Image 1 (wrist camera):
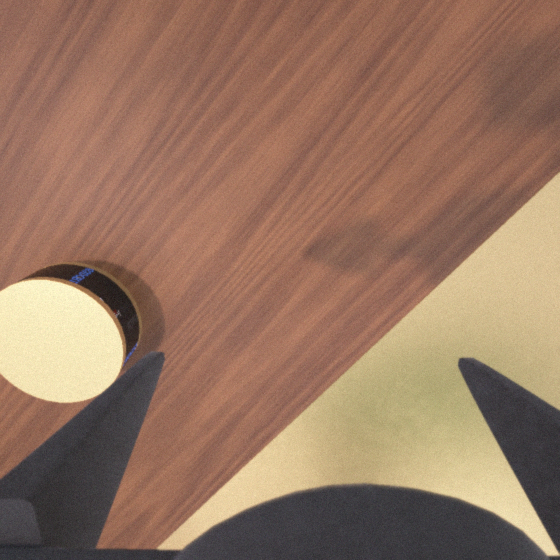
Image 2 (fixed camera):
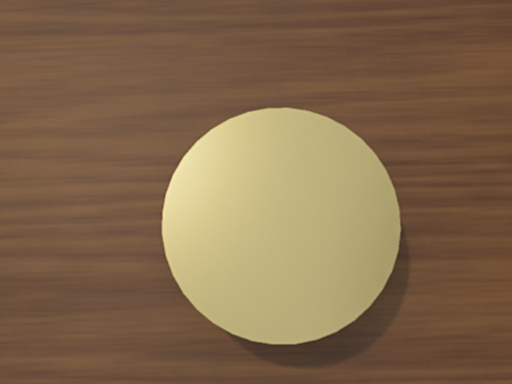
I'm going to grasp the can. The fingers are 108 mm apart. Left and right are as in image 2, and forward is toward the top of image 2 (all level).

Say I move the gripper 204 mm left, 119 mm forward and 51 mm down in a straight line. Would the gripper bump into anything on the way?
No.
